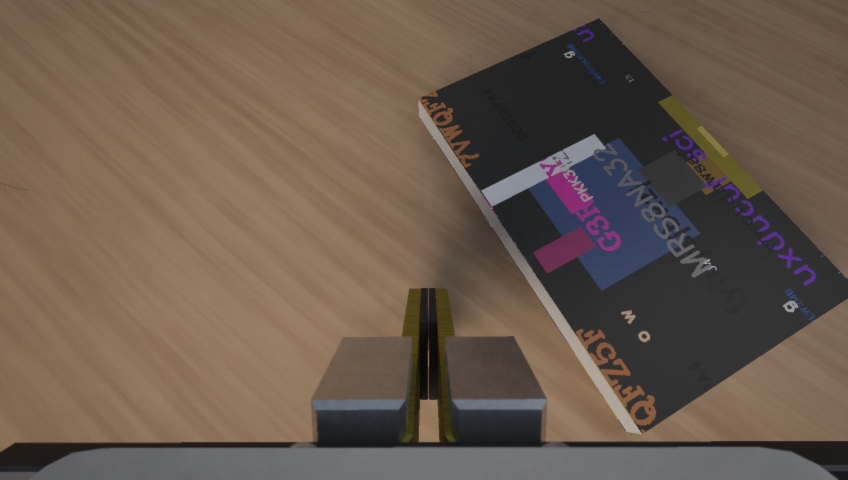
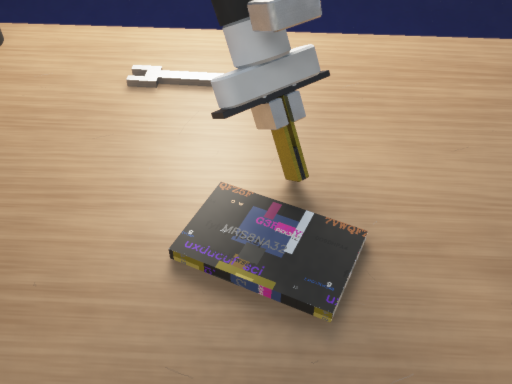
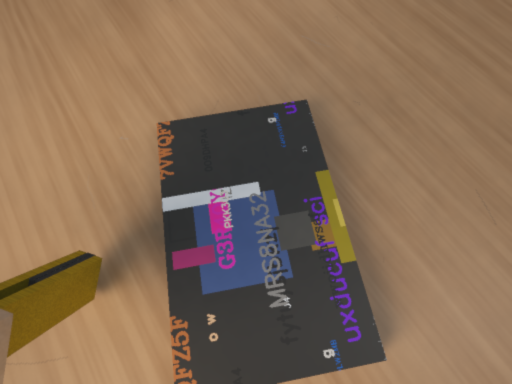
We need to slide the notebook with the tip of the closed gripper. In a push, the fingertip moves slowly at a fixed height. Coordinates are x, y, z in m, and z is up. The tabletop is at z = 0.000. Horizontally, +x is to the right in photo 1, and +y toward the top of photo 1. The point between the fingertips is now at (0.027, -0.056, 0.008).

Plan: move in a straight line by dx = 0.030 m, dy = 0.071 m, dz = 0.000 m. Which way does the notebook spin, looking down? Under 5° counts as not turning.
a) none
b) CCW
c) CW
c
